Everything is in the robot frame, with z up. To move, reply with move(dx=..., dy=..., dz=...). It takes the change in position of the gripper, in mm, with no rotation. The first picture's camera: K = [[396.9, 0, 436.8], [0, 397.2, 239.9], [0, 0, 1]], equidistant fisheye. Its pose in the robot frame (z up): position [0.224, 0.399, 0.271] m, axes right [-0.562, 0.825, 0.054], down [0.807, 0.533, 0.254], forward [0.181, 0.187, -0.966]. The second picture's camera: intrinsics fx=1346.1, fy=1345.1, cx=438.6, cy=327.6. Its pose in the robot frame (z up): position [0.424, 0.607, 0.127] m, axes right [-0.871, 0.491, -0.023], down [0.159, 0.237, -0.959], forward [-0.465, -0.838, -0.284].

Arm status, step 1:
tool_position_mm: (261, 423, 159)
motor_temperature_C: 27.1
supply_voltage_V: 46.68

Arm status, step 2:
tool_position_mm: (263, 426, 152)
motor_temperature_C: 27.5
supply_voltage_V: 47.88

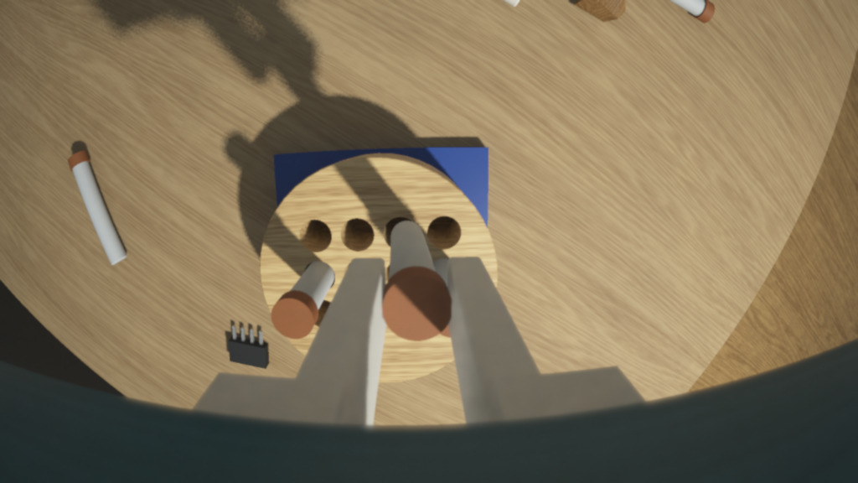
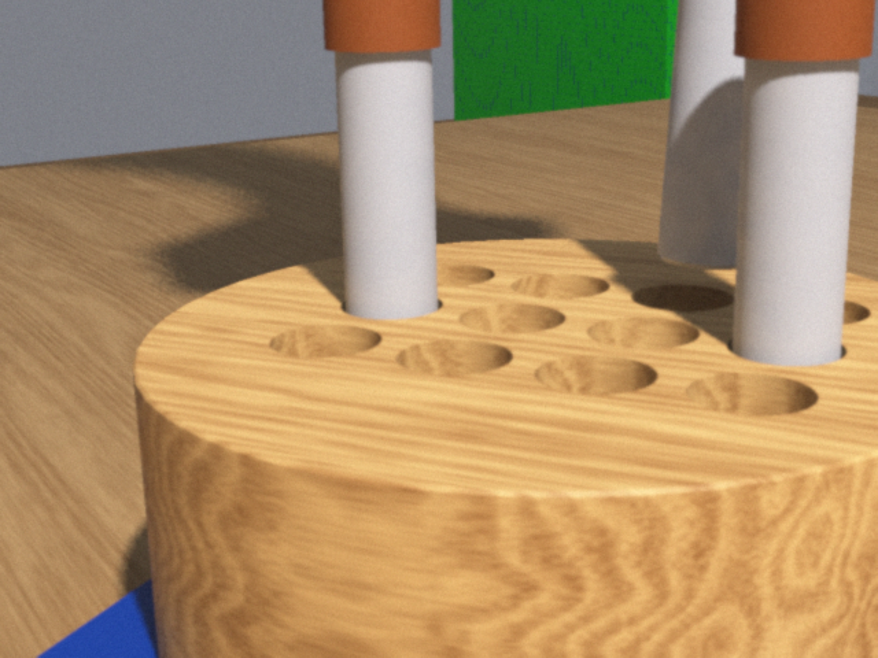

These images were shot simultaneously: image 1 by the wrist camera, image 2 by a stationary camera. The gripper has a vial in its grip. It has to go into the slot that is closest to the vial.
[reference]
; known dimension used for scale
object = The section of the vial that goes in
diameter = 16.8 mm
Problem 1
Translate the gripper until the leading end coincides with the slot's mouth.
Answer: move(dx=2, dy=-3, dz=-7)
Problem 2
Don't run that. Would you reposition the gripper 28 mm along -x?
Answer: move(dx=-28, dy=0, dz=0)
